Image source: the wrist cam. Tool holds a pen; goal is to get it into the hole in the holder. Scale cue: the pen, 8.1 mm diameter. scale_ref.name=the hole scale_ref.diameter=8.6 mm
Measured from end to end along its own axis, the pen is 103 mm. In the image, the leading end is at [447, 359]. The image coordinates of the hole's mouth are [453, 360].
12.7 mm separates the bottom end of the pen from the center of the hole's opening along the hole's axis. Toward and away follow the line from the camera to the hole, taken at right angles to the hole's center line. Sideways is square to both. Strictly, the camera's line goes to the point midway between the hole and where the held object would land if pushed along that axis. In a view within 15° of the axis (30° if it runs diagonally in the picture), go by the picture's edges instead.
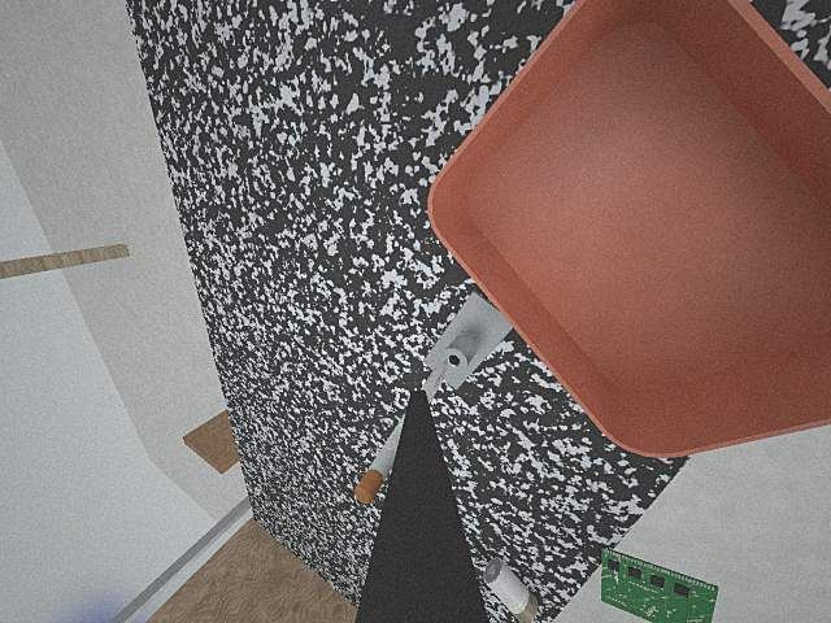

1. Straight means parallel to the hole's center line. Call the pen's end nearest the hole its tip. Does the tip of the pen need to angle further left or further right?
Further right
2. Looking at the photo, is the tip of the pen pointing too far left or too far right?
It's pointing too far left.
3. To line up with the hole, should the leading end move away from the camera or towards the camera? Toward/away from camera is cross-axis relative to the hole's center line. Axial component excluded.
away
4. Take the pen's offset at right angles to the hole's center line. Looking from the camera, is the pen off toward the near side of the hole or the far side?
Near side
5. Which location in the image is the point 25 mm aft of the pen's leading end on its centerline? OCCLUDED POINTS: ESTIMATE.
[434, 380]
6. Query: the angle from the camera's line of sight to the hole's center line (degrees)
38.8
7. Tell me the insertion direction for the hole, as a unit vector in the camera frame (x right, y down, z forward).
[0.48, -0.37, 0.80]
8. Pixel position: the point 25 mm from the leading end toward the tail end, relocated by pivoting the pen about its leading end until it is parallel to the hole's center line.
[431, 379]
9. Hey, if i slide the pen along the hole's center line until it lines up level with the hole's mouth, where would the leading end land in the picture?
[455, 350]
